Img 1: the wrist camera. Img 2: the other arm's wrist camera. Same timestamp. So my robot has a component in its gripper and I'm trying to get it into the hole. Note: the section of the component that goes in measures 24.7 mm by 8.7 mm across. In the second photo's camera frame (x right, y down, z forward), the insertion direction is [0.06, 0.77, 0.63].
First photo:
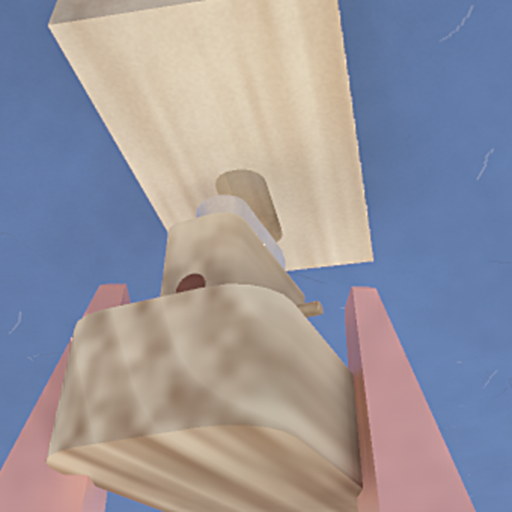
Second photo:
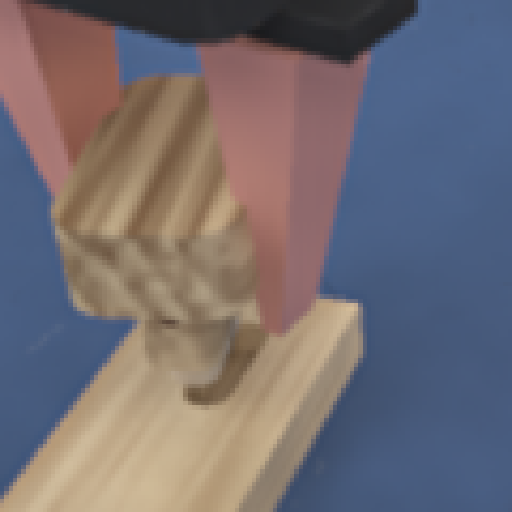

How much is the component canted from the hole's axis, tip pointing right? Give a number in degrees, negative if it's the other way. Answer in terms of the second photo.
0
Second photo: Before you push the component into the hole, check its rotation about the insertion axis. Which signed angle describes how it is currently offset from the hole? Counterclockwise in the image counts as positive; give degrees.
+11°
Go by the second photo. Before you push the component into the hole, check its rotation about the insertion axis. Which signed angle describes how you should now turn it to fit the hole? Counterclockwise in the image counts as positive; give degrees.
-11°
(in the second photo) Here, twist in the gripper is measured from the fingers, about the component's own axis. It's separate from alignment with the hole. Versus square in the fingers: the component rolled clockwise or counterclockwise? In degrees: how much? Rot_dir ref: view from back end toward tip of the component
25 deg counterclockwise
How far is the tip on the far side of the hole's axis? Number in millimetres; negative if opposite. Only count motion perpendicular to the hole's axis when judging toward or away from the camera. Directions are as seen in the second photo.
-4.7
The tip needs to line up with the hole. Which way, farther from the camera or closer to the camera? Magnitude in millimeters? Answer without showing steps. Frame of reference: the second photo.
4.7 mm farther
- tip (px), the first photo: (243, 232)
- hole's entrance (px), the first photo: (250, 210)
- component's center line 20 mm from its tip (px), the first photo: (240, 341)
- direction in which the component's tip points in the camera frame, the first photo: [-0.03, -0.76, 0.65]
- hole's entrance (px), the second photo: (226, 362)
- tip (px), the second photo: (208, 344)
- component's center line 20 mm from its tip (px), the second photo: (193, 252)
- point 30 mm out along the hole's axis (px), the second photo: (205, 228)
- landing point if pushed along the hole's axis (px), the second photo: (214, 380)
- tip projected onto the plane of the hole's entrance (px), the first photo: (244, 194)
